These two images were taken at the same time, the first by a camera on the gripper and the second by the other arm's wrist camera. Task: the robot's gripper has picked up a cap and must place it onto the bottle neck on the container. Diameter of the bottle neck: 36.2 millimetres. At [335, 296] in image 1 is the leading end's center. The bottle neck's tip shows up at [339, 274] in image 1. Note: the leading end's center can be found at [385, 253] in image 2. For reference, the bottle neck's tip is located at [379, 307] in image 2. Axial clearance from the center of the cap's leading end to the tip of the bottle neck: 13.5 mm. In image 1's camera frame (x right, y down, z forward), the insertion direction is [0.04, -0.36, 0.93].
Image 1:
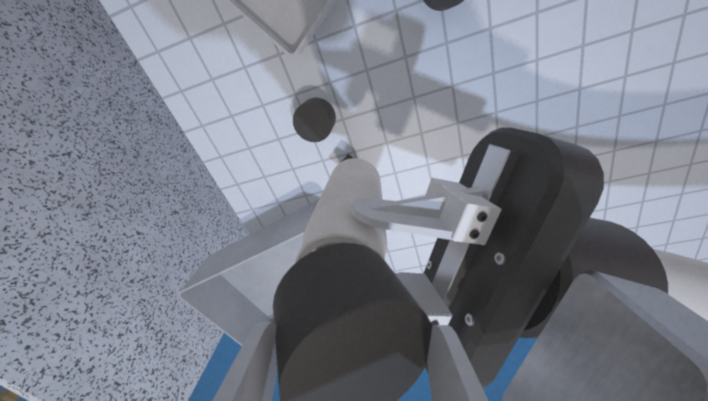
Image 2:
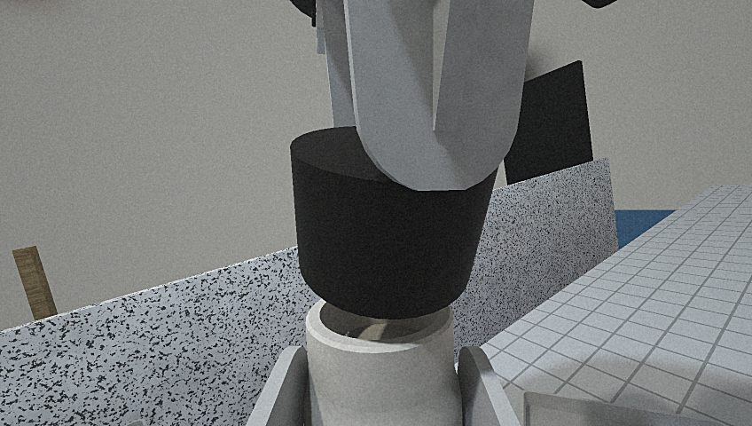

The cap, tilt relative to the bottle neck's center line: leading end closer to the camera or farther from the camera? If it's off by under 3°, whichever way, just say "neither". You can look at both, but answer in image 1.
farther
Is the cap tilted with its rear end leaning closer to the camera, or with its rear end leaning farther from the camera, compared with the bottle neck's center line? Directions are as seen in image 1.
closer
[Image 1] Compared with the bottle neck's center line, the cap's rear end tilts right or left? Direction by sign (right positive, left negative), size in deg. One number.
22
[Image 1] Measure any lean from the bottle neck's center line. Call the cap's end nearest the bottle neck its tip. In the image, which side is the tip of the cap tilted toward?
Left
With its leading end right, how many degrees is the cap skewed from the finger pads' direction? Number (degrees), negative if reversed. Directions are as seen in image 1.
-20
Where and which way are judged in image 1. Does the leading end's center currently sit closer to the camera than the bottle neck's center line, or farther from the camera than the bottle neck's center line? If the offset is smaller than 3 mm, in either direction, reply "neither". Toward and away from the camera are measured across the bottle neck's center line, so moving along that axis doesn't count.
neither
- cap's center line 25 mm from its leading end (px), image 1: [361, 360]
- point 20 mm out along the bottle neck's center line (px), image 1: [332, 315]
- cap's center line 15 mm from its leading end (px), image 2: [389, 199]
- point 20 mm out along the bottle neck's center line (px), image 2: [376, 228]
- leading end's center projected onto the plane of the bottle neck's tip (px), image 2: [386, 306]
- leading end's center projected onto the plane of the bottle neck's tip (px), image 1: [340, 271]
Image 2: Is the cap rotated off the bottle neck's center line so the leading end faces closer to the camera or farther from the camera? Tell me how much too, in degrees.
farther, 21°
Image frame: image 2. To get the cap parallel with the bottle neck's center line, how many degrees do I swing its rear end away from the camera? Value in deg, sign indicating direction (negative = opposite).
21
